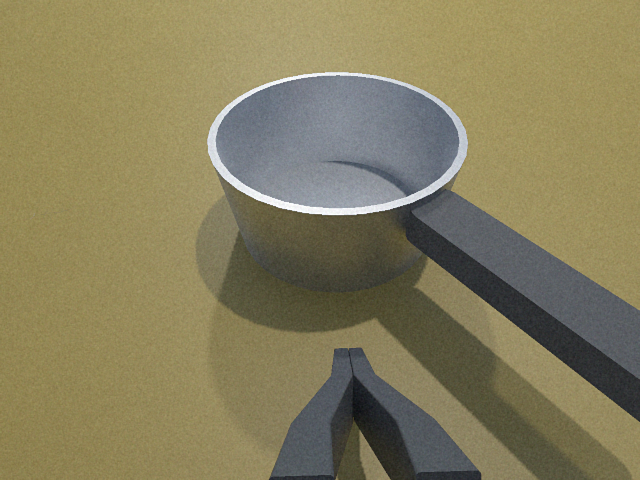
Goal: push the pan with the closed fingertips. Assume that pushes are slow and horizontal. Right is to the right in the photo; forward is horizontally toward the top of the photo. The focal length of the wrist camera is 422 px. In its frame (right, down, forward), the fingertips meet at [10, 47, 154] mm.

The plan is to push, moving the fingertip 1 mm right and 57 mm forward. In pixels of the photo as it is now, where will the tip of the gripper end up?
[345, 252]

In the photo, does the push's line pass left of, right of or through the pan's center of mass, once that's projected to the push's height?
Through it

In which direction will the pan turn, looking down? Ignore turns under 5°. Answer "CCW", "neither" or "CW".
neither

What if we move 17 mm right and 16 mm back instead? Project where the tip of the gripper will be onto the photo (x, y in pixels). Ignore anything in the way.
[401, 411]

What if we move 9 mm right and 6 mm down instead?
[372, 377]

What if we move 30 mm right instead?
[430, 368]

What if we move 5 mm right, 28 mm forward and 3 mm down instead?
[356, 309]

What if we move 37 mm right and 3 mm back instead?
[451, 376]

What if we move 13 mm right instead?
[385, 368]
